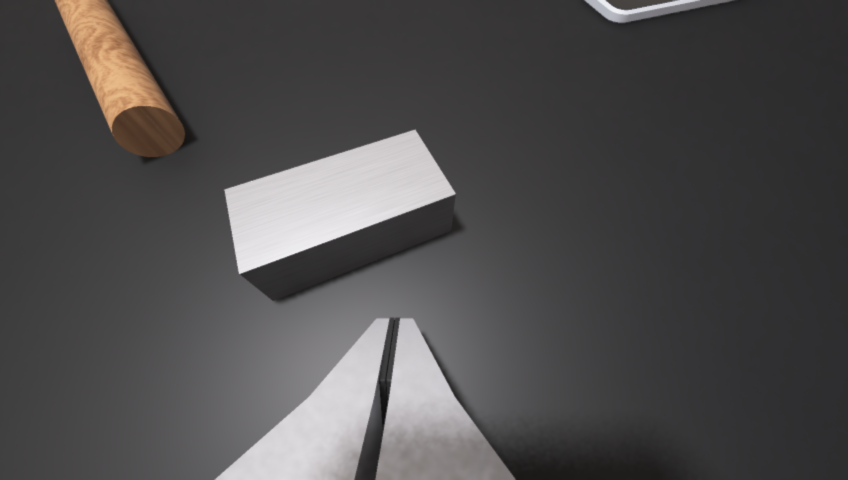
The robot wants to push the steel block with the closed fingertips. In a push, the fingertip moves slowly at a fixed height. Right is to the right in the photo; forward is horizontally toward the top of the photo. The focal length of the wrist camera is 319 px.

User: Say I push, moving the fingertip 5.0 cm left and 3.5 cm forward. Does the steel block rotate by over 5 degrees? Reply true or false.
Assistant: true
